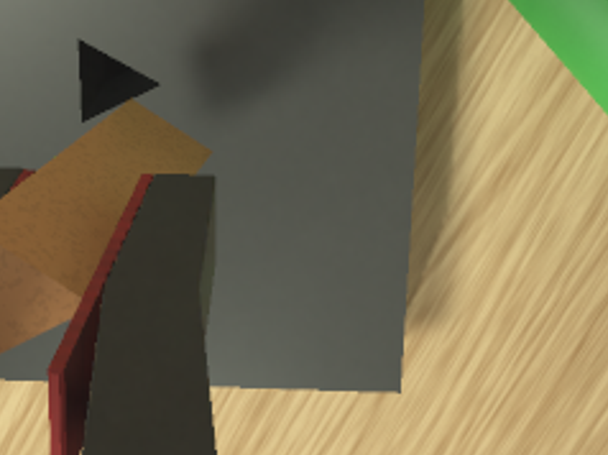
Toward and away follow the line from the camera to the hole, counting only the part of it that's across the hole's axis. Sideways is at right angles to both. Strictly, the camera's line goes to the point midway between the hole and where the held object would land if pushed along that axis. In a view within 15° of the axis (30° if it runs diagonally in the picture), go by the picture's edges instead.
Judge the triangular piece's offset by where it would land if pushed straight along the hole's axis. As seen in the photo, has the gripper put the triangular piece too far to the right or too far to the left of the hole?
It has put it too far to the right.
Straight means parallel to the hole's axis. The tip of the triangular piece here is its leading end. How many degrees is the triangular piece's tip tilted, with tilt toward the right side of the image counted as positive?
9°
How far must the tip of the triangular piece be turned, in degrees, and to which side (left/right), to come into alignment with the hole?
9 degrees, left
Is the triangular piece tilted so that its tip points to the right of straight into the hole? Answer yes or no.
yes
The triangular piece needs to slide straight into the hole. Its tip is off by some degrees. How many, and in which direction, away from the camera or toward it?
14 degrees, away from the camera.
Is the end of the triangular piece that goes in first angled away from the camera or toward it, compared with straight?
away
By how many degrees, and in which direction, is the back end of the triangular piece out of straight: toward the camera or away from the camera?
14°, toward the camera
